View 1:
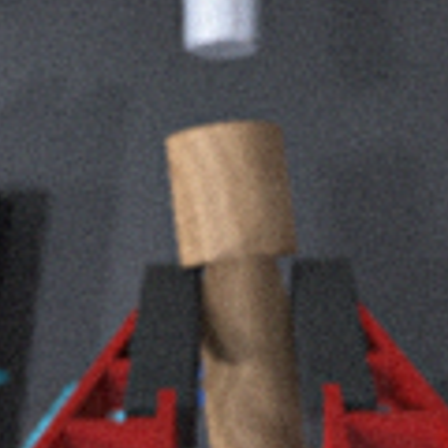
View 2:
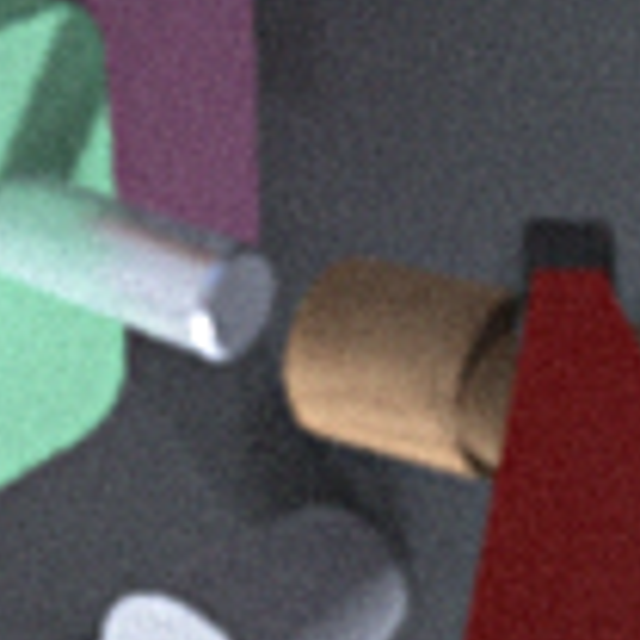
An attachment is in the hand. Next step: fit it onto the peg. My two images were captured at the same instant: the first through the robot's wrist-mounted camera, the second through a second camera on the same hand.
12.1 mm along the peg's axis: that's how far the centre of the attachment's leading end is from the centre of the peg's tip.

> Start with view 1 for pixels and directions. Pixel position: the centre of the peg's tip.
(223, 50)
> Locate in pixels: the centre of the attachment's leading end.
(224, 133)
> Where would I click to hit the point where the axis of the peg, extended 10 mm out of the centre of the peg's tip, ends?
(225, 118)
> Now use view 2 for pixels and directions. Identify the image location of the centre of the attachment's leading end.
(341, 344)
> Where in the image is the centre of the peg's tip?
(240, 303)
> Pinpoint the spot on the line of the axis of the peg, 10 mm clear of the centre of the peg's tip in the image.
(324, 334)
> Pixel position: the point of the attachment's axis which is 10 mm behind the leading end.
(431, 367)
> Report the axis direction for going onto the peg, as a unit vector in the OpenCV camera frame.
[-0.84, -0.22, 0.49]
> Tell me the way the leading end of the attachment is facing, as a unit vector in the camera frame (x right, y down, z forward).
[-0.84, -0.12, 0.53]
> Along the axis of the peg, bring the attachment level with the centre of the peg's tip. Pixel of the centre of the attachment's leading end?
(238, 307)
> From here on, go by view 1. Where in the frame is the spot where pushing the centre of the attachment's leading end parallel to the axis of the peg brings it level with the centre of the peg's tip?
(221, 49)
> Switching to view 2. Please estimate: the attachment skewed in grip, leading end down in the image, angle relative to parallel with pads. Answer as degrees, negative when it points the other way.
6
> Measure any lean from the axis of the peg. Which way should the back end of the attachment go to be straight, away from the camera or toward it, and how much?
Away from the camera, 3 degrees.
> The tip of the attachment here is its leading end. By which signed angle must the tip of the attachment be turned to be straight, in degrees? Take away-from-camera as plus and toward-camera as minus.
-3°
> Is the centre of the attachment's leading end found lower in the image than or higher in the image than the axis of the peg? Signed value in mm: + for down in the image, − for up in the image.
0.4
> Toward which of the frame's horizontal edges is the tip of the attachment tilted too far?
Toward the bottom edge
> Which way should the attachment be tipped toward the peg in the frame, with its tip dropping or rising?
rising
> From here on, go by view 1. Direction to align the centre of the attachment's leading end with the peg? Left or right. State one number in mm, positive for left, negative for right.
-0.3
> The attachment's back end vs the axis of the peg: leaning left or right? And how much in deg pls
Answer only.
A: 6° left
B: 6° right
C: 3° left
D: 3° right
B
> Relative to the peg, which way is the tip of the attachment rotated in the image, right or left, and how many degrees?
Left, 6 degrees
